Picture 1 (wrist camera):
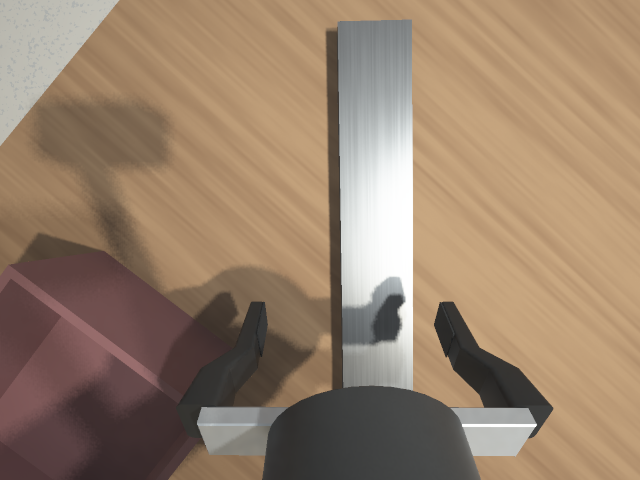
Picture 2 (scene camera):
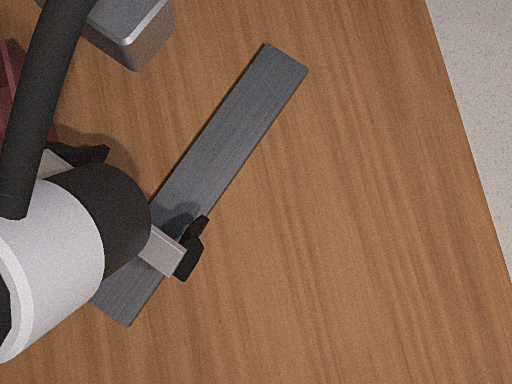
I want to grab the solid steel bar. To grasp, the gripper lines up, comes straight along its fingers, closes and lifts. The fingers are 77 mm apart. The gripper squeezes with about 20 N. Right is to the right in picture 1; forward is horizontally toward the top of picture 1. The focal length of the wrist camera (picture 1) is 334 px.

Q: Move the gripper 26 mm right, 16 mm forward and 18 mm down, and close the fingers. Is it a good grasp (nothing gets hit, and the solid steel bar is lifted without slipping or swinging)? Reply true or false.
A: false

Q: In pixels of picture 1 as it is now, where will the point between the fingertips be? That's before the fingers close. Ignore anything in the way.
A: [400, 271]

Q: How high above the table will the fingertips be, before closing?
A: 25 mm
